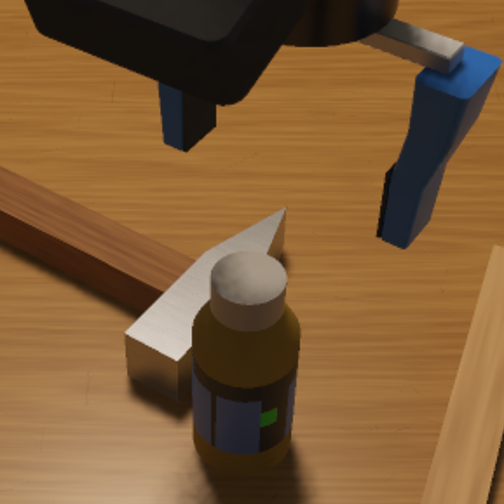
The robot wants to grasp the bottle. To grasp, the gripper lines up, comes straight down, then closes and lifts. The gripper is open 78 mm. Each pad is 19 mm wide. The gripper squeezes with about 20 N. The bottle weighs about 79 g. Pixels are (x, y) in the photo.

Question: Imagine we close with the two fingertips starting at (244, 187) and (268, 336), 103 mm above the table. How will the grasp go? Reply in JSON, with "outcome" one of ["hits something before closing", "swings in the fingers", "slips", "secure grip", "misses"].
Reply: {"outcome": "misses"}
